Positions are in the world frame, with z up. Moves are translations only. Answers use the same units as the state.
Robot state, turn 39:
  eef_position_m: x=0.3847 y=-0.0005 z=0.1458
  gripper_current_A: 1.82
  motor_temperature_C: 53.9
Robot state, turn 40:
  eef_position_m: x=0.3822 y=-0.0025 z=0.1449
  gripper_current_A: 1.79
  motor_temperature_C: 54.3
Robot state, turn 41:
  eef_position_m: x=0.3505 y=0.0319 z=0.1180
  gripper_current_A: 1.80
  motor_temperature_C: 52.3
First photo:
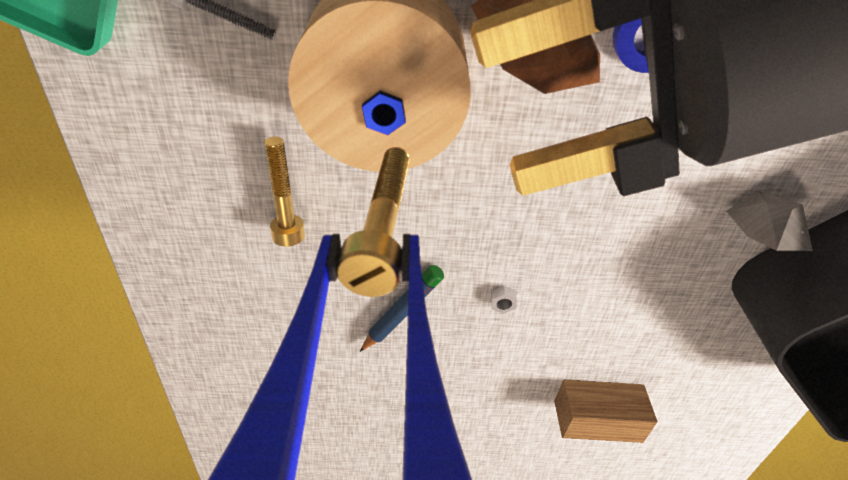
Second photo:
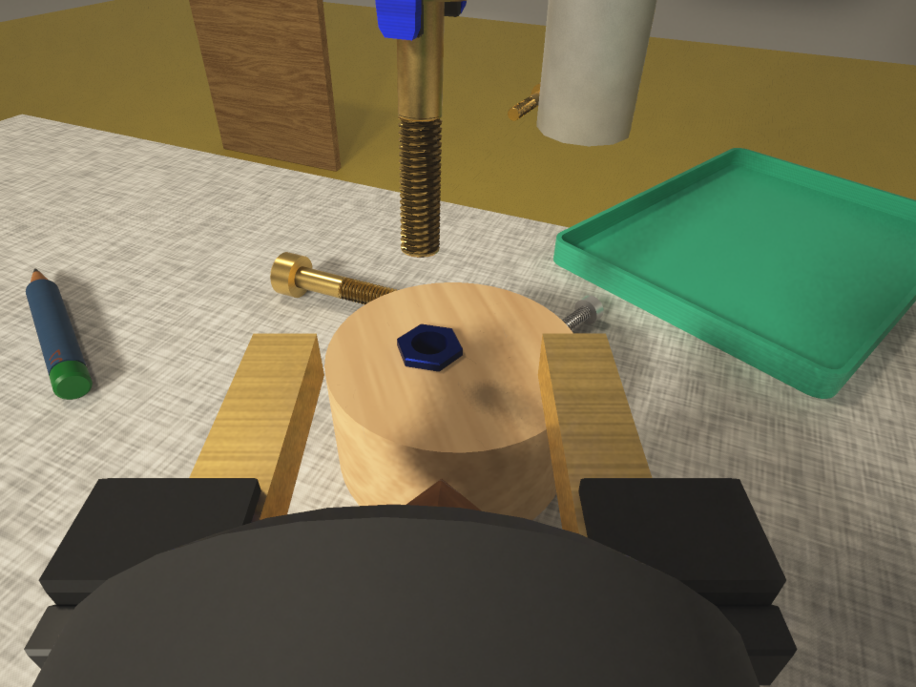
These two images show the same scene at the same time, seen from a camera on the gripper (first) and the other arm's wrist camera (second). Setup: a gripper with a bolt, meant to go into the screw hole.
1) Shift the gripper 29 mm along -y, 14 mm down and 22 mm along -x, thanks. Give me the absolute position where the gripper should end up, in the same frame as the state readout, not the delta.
x=0.3285 y=0.0029 z=0.1040
